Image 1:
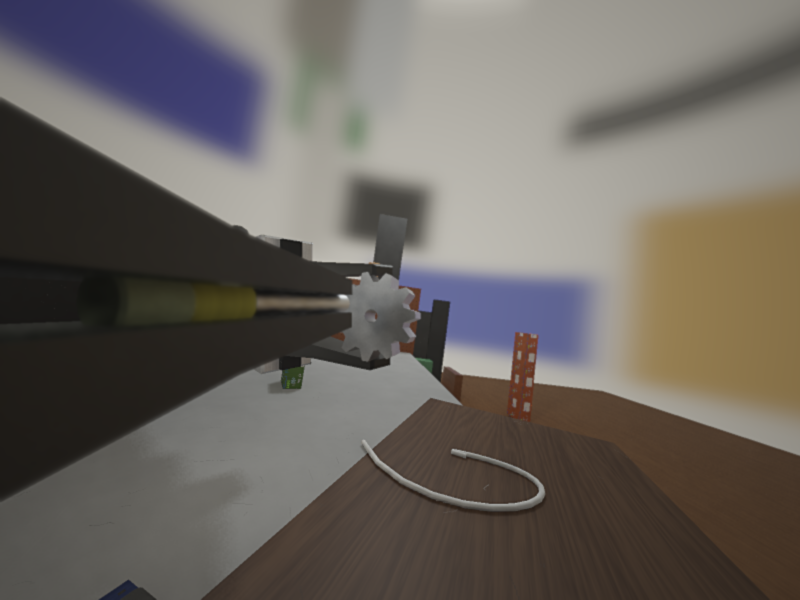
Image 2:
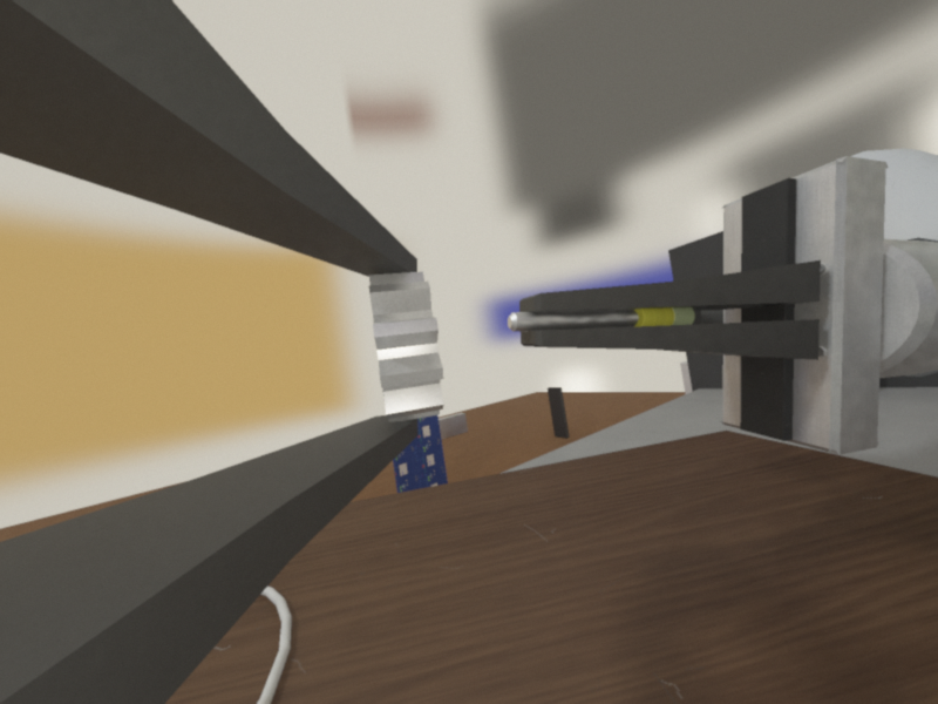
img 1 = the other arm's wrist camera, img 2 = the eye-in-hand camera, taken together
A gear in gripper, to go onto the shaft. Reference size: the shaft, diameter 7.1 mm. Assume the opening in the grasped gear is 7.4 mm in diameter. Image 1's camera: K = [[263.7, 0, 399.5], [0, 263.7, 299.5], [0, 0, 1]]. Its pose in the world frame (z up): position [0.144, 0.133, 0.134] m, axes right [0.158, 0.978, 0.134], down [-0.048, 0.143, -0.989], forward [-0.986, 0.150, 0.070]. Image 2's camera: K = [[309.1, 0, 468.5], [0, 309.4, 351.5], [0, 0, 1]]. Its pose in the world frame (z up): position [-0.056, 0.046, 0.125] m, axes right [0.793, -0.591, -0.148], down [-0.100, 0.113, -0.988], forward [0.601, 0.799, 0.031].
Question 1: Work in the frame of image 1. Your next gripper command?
Swing the gear's rear end 4 degrees up in the image, pivoting on its leading end. Move the gear 7 mm up in the image and 1 mm farther from the camera. Then slide it straight on.
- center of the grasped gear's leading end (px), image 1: (370, 315)
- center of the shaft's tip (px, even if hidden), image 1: (343, 303)
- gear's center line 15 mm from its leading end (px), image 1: (379, 316)
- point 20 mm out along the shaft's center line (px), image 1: (361, 303)
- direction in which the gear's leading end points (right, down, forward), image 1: [-0.24, -0.09, -0.97]
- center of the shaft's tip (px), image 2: (509, 322)
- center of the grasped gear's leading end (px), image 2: (429, 343)
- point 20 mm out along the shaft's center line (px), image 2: (456, 323)
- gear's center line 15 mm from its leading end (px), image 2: (386, 349)
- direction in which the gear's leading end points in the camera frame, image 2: [0.96, -0.13, 0.24]
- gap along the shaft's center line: 30 mm
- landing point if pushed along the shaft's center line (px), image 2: (508, 340)
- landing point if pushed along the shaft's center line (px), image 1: (347, 318)
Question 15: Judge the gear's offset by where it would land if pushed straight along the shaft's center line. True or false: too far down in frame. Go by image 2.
True
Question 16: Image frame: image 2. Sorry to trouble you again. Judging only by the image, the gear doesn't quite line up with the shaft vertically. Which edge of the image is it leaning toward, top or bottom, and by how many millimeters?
Bottom, 7 mm
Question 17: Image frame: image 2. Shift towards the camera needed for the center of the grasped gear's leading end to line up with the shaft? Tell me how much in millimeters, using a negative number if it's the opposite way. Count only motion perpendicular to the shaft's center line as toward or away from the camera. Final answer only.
2
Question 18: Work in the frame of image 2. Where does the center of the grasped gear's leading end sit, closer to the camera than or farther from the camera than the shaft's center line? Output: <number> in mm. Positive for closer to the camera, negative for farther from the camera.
-2
